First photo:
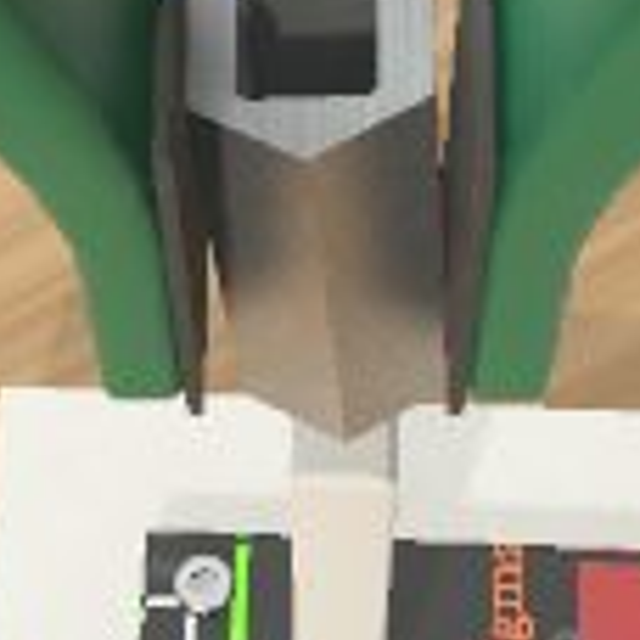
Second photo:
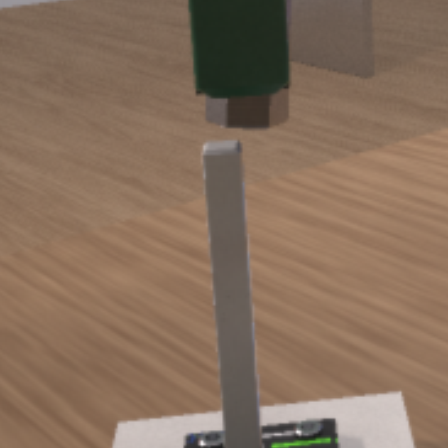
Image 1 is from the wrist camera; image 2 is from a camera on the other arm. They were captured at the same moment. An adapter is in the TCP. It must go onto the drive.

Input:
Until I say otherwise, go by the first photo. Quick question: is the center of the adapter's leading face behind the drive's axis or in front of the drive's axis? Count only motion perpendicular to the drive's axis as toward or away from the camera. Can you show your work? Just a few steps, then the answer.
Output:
The first photo: lower end at (346, 341), drive at (345, 435)
The second photo: lower end at (247, 122), drive at (221, 145)
Let g be the gap along the axis, d the offset away from the first photo's camera, and s the offset to the right in the first photo
s ≈ 0.0 mm
In the first photo it looks 5.5 mm out along the axis: 0.39 g + 0.92 d = 5.5
In the second photo it looks 3.4 mm out along the axis: 0.96 g - 0.01 d - 0.27 s = 3.4
Solving: g = 3.6 mm, d = 4.5 mm
Answer: behind
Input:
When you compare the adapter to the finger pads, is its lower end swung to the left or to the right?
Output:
right
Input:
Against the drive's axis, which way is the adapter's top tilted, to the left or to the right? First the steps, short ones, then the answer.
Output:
Lower end at (346, 341)
20 mm back along its center line: (319, 136)
If it were straight, that would be at (350, 166)
The difference has a component of 31.1 px to the left
At about 20.05 px/mm, that's 31.1 / 20.05 = 1.6 mm
Its top leans asin(1.6 / 20) = 5° that way, so its lower end points to the right
Answer: left
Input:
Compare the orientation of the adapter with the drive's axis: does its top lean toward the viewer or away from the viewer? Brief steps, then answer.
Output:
If it were straight, the adapter would be seen about 26° from end-on
It's seen about 31° from end-on
Its top leans 31 - 26 = 5° away from the viewer, so its lower end points toward the viewer
Answer: away
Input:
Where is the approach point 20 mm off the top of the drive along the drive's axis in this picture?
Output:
(348, 279)
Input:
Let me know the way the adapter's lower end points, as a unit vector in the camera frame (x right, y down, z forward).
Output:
[0.08, 0.39, 0.92]
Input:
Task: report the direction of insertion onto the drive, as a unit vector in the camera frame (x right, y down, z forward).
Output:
[0.00, 0.30, 0.95]
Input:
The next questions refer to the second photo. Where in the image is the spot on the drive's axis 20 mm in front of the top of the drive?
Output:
(213, 27)
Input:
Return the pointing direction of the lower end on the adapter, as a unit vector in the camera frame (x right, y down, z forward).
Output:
[-0.05, 0.99, 0.12]
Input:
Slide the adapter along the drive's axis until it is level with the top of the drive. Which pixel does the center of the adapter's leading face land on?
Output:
(248, 142)
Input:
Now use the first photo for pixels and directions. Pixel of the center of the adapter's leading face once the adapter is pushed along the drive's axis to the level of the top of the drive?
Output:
(346, 367)
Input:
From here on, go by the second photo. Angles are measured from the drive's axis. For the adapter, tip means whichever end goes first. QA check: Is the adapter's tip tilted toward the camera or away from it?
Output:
The tip is tilted 4° toward the camera.
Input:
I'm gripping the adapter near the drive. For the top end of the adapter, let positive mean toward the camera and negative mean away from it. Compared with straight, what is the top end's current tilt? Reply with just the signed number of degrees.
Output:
-4
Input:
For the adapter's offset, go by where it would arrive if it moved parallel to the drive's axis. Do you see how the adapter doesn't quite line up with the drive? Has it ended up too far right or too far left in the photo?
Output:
It's ended up too far right.
